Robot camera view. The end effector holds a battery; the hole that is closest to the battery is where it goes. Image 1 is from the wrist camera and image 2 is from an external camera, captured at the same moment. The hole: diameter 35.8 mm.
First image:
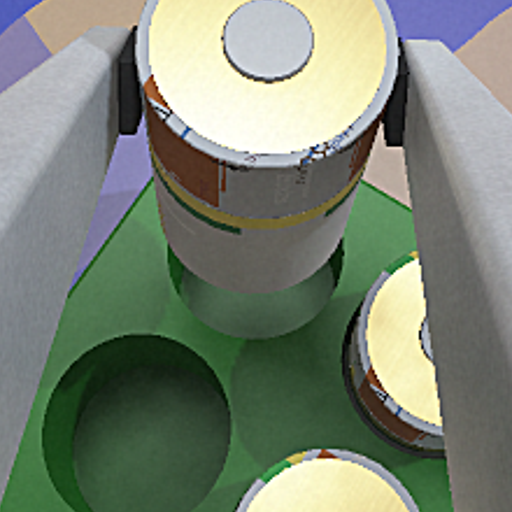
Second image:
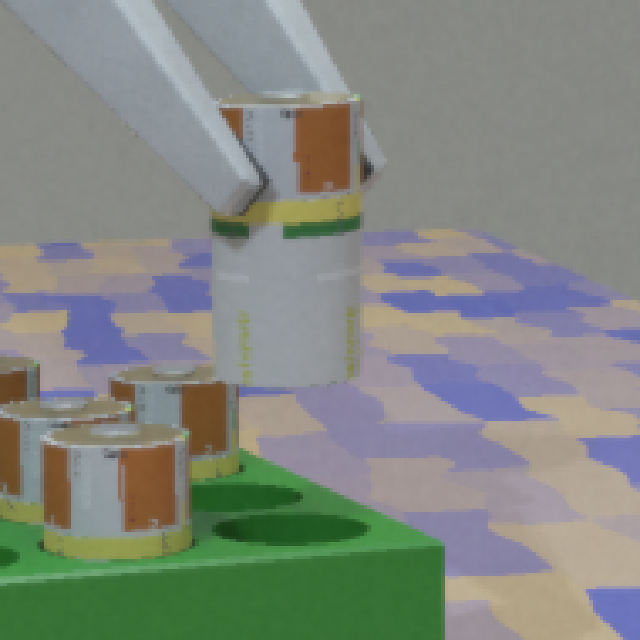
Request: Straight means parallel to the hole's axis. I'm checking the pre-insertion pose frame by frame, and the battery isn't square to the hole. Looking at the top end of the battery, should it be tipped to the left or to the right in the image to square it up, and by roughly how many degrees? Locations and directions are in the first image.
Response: To the left, about 2.5°

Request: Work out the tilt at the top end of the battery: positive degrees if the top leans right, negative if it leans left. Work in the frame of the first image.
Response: +2.5°

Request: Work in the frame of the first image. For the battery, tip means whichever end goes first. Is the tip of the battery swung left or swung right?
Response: It's swung left.
